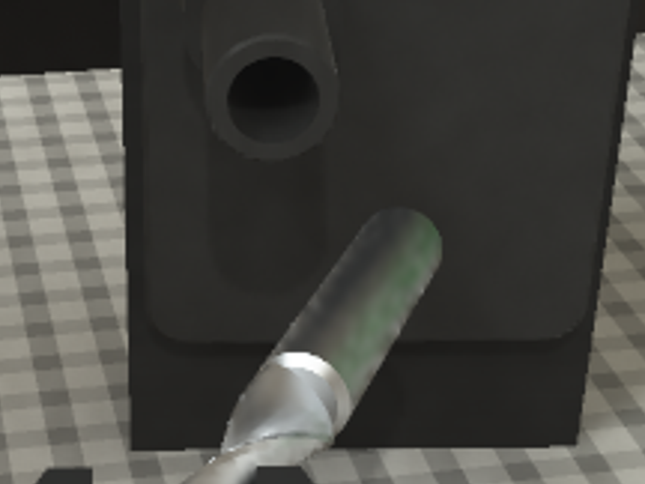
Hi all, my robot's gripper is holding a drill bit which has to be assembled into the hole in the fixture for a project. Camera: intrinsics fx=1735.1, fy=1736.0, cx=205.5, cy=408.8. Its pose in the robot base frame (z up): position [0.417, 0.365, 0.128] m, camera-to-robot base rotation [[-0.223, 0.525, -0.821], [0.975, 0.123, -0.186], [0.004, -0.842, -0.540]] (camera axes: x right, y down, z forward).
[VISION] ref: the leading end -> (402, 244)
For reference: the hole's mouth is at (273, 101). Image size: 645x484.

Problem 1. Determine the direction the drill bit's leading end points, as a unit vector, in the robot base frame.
[-0.99, 0.11, -0.08]
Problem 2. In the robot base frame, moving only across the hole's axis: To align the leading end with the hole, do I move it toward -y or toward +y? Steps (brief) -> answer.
Move to the right ≈ -9.6 mm, along [-0.24, 0.95, 0.22]
Move away from the viewer ≈ -17.1 mm, along [-0.05, 0.22, -0.98]
y: -9.6 × 0.95 + -17.1 × 0.22 = -12.9 mm
=> -y
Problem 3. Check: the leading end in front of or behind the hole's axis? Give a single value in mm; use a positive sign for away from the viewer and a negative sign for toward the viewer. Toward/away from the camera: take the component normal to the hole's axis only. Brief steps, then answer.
Leading end at (402, 244), hole at (273, 101)
Gap along the axis ≈ 1.3 mm
Pushed straight in, it lands at (401, 237)
Its miss has a component of 160.3 px away from the viewer
Scale that way ≈ 9.34 px/mm
Offset = 160.3 / 9.34 = 17.2 mm
=> 17.2
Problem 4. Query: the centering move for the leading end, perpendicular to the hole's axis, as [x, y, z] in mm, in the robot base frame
[3.2, -12.7, 14.6]
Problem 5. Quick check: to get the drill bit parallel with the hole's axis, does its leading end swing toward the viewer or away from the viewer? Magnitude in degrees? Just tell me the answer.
10° toward
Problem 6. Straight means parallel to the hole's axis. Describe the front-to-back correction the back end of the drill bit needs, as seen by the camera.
Leaning away from the camera
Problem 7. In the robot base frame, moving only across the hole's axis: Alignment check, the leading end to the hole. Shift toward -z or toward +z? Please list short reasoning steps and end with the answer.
Move to the right ≈ -9.6 mm, along [-0.24, 0.95, 0.22]
Move away from the viewer ≈ -17.1 mm, along [-0.05, 0.22, -0.98]
z: -9.6 × 0.22 + -17.1 × -0.98 = 14.6 mm
=> +z
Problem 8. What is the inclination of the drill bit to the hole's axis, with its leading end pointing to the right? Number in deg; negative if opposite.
19
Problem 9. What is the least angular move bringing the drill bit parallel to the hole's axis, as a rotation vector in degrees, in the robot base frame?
[-1, 5, 20]
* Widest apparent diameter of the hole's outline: 93 px
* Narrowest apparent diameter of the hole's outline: 86 px
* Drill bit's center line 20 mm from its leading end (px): (350, 324)
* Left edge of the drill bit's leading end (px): (370, 247)
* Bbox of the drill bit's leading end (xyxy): [370, 212, 435, 275]
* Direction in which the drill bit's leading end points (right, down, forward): [0.33, -0.44, 0.84]
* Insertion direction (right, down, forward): [-0.02, -0.54, 0.84]
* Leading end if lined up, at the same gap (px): (274, 106)
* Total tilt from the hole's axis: 21°
